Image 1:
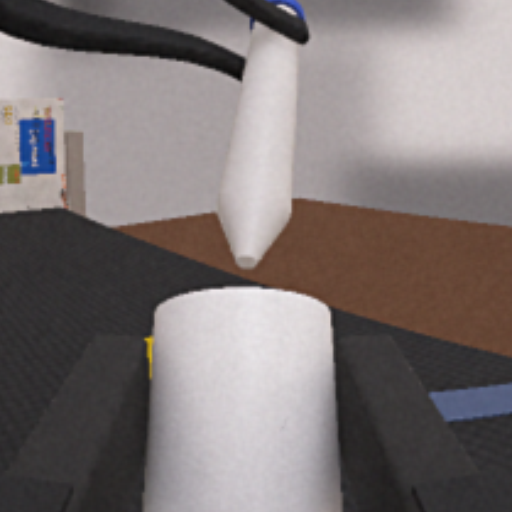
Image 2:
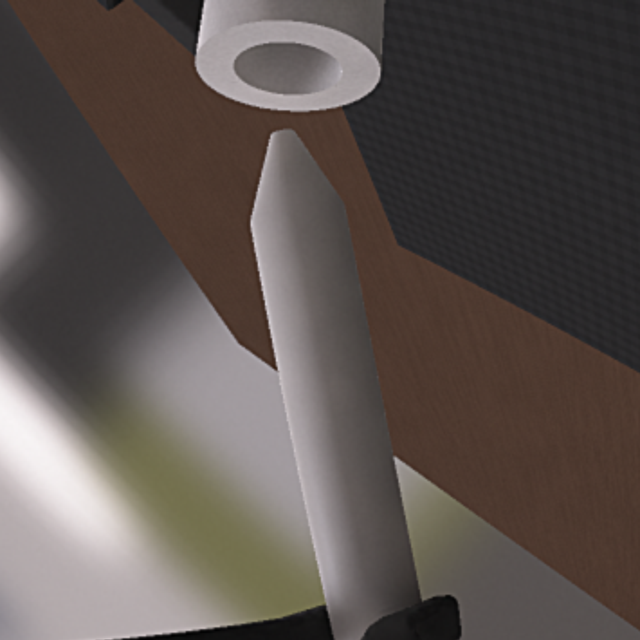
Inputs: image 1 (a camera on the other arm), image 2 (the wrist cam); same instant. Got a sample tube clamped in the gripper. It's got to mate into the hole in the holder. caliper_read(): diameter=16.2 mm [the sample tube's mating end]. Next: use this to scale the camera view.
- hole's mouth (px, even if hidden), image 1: (242, 320)

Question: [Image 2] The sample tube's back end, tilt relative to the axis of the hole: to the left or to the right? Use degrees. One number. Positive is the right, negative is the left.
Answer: +15

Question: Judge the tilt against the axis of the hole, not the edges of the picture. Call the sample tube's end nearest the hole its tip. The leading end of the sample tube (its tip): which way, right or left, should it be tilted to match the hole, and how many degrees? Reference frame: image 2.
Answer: Right, 15°
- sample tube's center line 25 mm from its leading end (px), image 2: (309, 274)
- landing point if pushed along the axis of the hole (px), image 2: (288, 72)

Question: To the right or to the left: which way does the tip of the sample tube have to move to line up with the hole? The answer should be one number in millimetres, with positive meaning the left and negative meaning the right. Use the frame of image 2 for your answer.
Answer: +0.2
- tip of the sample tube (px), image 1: (246, 262)

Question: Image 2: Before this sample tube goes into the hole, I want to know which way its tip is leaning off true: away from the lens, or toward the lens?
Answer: Toward the lens

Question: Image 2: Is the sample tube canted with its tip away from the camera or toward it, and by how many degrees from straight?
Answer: Tip toward the camera, 7°
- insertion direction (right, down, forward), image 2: [0.04, -0.99, 0.10]

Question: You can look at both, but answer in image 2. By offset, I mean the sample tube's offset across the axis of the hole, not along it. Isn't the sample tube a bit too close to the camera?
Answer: No

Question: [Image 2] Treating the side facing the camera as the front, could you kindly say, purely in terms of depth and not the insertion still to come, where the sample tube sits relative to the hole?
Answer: Behind it
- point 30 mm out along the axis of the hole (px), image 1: (242, 185)
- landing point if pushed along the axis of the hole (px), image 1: (246, 320)
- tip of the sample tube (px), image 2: (282, 133)
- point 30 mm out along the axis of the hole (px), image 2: (273, 229)
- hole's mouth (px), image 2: (287, 69)
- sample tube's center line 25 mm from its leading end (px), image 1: (257, 178)
